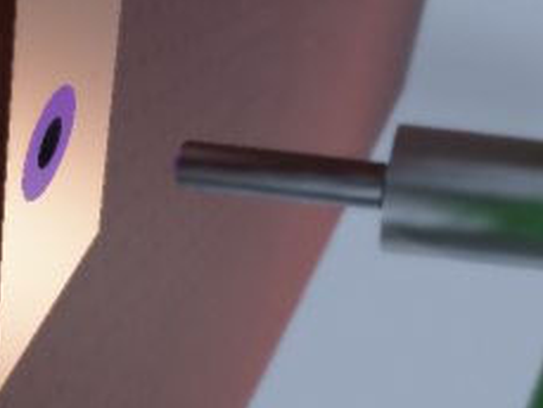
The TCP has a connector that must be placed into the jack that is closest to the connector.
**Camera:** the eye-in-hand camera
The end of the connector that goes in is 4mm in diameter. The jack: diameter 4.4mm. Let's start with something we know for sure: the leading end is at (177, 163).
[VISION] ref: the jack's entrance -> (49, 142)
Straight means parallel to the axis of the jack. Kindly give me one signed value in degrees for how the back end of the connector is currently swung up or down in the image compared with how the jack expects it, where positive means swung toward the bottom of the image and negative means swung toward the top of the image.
-7°

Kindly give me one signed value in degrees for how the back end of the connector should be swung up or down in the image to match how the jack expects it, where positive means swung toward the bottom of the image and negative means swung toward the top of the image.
+7°

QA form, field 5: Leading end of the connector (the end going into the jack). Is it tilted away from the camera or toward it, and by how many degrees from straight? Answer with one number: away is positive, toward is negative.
4°

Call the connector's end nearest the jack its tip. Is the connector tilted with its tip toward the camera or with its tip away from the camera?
It's tilted 4° with its tip away from the camera.

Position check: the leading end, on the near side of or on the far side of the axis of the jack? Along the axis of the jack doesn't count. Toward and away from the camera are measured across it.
far side

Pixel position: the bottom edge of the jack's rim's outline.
(40, 169)

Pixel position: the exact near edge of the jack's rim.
(41, 140)

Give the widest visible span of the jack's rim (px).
55

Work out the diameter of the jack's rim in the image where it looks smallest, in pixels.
16

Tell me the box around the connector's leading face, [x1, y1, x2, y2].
[171, 146, 182, 180]

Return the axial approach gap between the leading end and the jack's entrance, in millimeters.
10.2

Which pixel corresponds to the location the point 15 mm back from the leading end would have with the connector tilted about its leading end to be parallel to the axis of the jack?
(352, 204)

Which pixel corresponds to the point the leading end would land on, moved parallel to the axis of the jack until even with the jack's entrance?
(56, 135)
